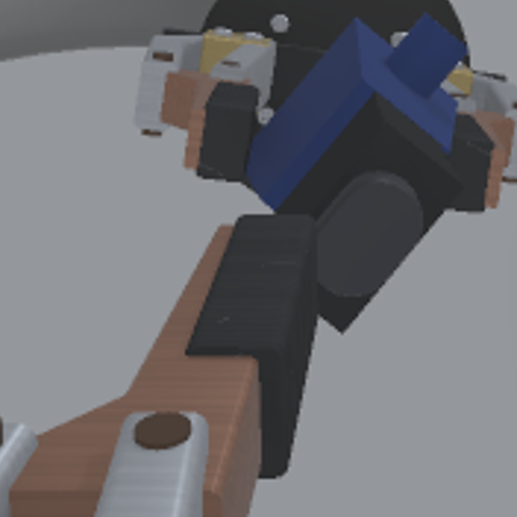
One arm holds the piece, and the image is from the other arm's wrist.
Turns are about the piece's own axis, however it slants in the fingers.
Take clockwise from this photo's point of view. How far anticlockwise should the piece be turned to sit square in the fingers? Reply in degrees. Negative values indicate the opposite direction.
31
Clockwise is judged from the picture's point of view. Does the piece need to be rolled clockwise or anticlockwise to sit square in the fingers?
Anticlockwise
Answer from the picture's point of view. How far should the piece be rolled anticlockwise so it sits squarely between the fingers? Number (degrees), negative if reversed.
31
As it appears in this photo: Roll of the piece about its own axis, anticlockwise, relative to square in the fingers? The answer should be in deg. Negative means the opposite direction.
-31
